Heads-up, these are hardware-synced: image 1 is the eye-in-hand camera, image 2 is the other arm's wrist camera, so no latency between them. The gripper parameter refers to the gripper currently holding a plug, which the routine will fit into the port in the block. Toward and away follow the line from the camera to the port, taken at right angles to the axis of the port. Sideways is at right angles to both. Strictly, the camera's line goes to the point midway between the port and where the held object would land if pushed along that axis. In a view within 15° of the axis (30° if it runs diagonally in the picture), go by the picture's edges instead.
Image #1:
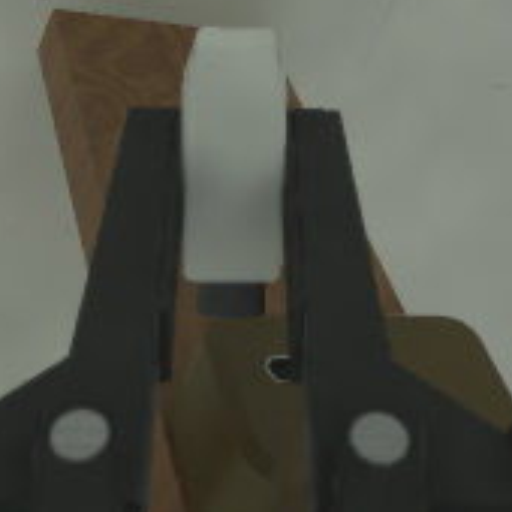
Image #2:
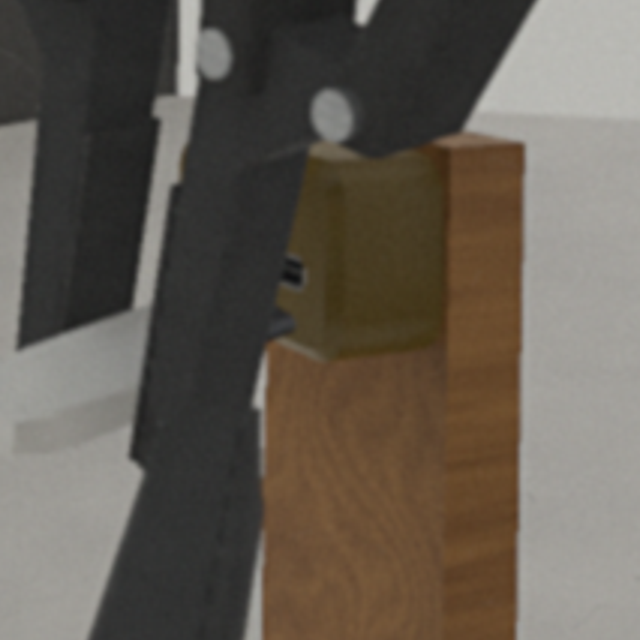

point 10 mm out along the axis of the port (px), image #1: [330, 314]
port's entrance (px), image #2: [286, 269]
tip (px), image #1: [230, 310]

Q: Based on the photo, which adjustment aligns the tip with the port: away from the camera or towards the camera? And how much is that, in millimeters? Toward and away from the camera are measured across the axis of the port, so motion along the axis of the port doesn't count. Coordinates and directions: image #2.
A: away, 12.2 mm

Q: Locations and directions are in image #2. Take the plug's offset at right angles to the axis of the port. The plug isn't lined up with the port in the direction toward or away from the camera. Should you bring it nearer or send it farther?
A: Farther
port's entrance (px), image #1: [300, 369]

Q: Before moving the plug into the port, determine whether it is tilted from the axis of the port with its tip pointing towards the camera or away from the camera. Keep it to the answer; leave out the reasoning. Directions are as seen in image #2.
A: away

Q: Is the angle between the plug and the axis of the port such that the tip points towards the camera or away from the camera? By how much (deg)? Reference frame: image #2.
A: away, 17.3 degrees
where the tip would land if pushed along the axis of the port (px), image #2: [337, 303]
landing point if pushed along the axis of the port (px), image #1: [206, 358]
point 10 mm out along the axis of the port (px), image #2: [209, 277]

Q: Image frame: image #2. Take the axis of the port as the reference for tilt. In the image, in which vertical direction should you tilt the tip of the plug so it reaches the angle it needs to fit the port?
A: Down

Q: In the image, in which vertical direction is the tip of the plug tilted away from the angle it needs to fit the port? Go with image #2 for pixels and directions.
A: Up
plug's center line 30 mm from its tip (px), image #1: [234, 106]

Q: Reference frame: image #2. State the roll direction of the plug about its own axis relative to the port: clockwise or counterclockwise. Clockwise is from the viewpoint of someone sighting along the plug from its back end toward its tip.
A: clockwise

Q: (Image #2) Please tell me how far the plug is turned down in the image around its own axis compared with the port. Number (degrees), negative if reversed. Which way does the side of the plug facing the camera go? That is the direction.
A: 18.9
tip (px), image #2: [270, 311]
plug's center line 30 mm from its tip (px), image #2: [59, 393]

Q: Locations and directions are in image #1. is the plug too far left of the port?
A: yes

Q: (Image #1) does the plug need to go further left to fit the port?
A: no
